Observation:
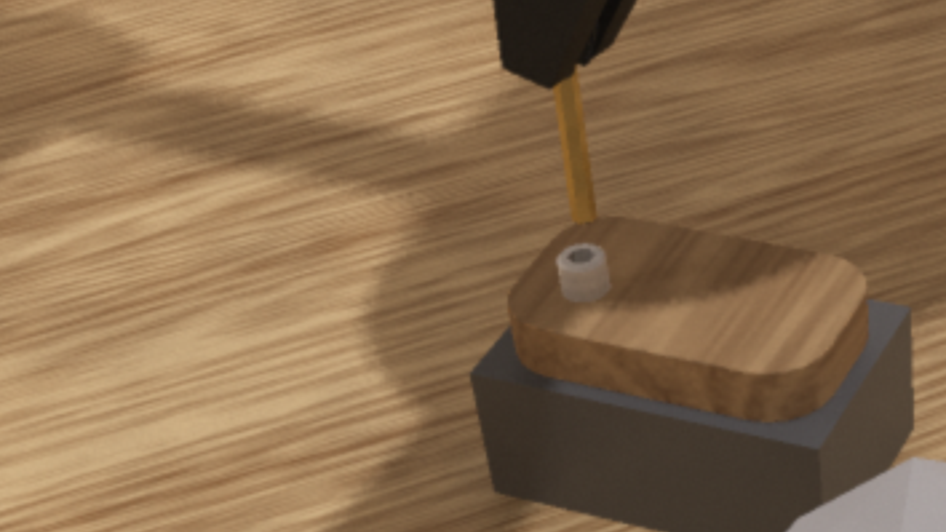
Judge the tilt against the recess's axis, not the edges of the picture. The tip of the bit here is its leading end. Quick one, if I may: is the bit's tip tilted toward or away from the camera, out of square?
Toward
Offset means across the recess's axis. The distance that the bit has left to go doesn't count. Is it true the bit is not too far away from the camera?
No
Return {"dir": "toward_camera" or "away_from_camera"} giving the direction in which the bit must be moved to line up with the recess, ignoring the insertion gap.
{"dir": "toward_camera"}
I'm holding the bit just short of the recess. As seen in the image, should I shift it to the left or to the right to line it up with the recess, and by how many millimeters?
To the left, 1.2 mm
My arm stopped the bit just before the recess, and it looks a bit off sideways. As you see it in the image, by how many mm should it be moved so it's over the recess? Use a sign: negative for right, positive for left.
+1.2 mm
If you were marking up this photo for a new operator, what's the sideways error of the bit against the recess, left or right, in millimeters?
Right, 1.2 mm
